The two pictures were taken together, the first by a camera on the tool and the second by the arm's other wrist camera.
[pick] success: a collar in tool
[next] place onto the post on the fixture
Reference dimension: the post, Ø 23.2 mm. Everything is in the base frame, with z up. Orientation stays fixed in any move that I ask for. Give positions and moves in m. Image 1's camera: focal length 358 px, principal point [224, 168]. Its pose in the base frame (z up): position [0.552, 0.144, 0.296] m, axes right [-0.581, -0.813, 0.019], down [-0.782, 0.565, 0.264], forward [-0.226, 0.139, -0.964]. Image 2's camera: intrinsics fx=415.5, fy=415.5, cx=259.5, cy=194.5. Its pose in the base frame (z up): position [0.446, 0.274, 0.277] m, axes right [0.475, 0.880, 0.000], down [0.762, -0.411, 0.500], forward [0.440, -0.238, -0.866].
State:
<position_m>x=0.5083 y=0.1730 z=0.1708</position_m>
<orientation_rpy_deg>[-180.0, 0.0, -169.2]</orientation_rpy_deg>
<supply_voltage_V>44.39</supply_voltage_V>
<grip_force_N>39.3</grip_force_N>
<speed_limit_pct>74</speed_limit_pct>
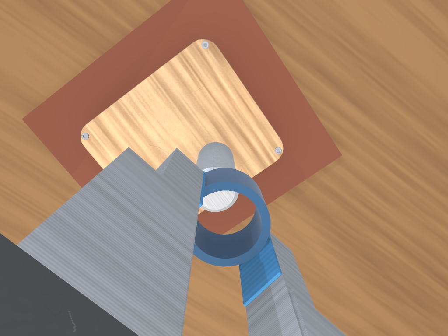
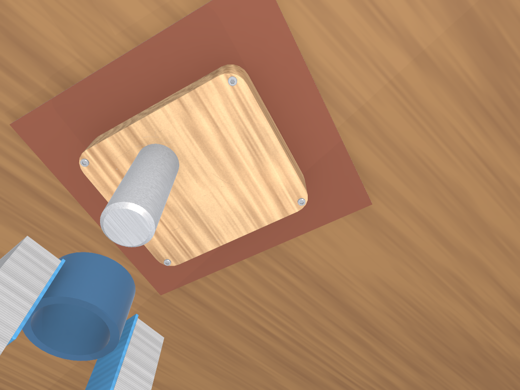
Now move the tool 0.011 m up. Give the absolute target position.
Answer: x=0.5083 y=0.1730 z=0.1818
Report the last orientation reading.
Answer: [-180.0, 0.0, -169.2]
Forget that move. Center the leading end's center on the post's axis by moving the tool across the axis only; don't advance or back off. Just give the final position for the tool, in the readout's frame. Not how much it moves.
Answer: x=0.5070 y=0.1787 z=0.1708
